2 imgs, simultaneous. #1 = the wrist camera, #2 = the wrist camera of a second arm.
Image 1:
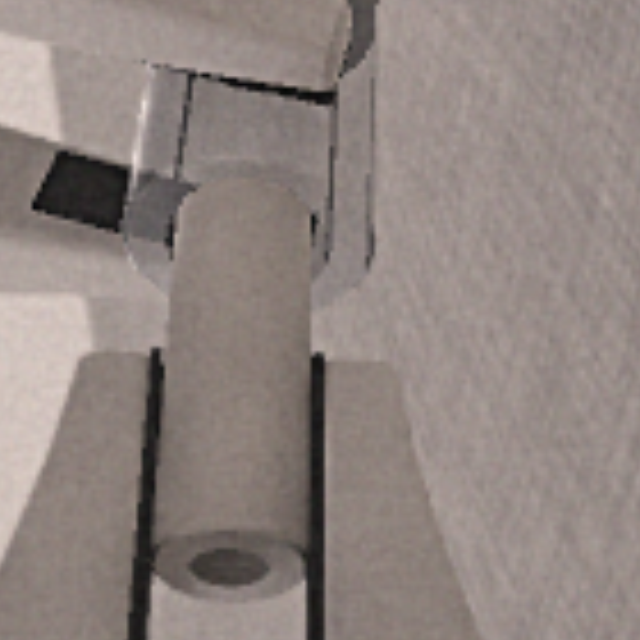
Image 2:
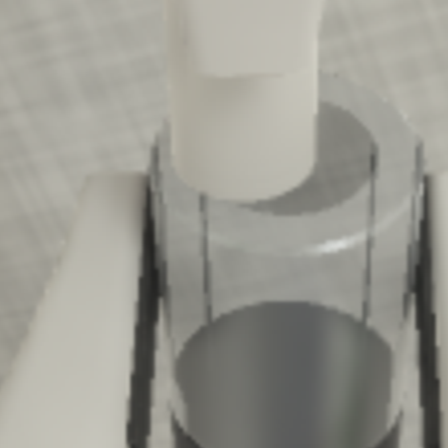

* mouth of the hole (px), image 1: (247, 245)
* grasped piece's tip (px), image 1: (243, 223)
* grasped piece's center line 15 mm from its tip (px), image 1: (236, 388)
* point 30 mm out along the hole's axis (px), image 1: (213, 599)
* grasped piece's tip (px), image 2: (244, 153)
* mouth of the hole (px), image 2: (287, 152)
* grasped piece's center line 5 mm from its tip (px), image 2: (242, 96)
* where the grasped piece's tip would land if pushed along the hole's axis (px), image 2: (244, 157)
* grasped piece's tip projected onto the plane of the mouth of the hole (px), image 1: (243, 219)
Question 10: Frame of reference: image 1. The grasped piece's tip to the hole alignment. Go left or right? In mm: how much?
0.5 mm right
